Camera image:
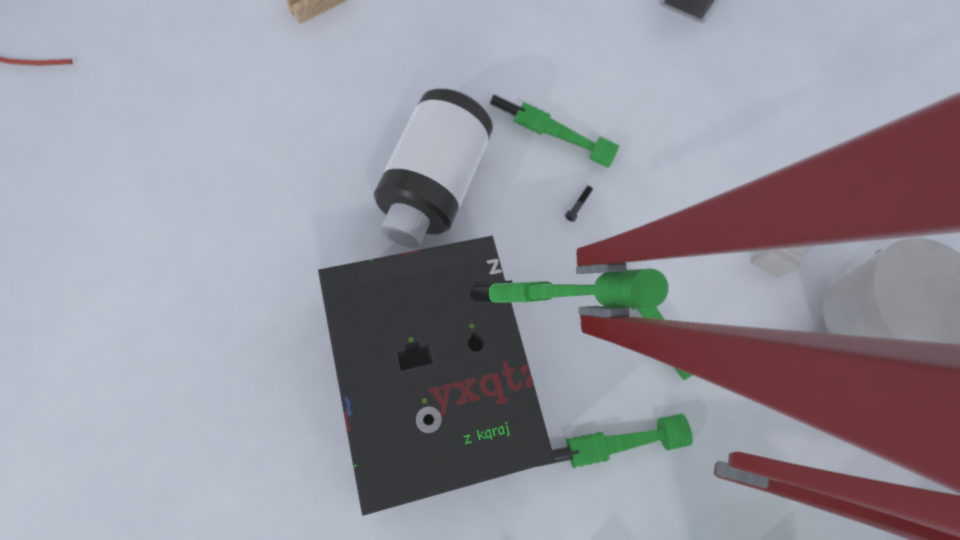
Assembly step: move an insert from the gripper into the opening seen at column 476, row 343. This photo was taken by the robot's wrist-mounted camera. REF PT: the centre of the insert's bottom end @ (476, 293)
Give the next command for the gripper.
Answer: Tilt the insert's rear end 29° left and 12° up in the image, pivoting on its tip. Turn it 5° counterclockwise, as seen from its rear end. Move the insert 3.2 mm right and 12.1 mm down in the image. Then guide it straight in.
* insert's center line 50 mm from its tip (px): (583, 290)
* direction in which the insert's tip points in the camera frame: [-0.59, 0.05, 0.81]
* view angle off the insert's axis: 35°
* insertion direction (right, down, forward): [-0.12, 0.31, 0.94]
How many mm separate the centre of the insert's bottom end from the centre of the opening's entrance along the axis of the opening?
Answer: Hard to tell when looking along the axis: roughly 9 to 31 mm. A look from the side would help.
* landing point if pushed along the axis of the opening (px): (467, 312)
